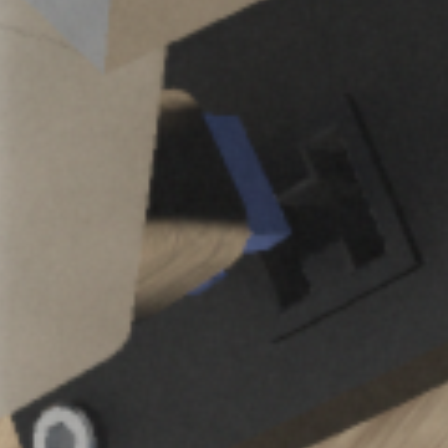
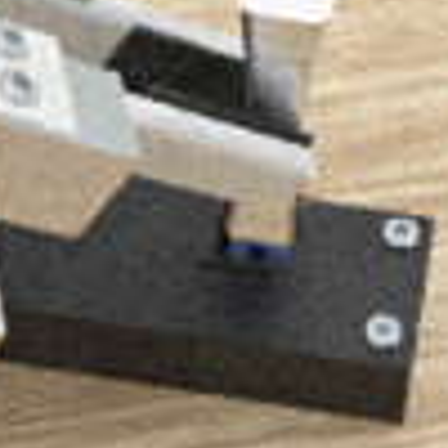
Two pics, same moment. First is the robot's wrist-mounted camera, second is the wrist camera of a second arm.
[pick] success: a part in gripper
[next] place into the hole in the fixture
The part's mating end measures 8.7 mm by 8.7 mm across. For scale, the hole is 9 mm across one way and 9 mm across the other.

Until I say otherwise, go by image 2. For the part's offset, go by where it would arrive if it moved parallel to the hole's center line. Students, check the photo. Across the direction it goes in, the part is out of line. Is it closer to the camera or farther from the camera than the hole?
Closer

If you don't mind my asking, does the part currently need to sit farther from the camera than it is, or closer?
farther

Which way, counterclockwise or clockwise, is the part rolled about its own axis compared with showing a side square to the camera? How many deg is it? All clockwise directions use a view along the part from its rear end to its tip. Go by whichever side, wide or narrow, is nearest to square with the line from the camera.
4 degrees clockwise

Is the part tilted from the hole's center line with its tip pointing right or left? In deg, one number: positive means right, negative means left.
-3

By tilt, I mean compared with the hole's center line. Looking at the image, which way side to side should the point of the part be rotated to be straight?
Right

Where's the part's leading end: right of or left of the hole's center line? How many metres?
0.003 m right

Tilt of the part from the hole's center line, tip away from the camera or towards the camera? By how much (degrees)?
1 degree towards

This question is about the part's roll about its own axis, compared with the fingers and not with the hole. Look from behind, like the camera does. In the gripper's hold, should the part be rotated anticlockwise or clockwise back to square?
It should be rotated anticlockwise by 22 degrees.

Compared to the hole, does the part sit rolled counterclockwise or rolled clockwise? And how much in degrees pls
2 degrees counterclockwise
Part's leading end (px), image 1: x=220, y=206
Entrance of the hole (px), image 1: x=306, y=220
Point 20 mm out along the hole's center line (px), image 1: x=124, y=209
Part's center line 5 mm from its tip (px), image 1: x=174, y=207
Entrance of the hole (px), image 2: x=242, y=237
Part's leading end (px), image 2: x=261, y=240
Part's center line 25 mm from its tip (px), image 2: x=271, y=140
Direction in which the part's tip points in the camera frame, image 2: [-0.14, 0.61, 0.78]
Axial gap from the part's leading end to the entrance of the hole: 0.004 m
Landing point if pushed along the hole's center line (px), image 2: x=260, y=253
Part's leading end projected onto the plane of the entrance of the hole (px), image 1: x=251, y=208

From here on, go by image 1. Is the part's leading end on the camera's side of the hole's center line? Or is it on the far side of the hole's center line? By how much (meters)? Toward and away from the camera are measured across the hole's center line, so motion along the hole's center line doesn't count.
0.004 m to the far side

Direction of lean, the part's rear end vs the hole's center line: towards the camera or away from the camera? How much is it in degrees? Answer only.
2 degrees away
